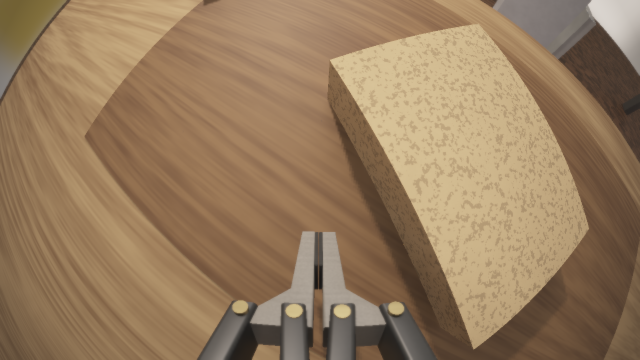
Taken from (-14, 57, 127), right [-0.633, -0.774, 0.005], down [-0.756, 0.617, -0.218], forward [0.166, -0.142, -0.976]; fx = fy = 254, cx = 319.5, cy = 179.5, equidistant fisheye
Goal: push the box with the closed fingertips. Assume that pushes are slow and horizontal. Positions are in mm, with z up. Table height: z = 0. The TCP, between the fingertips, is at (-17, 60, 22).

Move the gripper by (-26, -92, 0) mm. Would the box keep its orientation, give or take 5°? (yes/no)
yes

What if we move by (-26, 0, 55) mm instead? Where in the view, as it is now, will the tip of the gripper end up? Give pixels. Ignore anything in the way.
(399, 345)
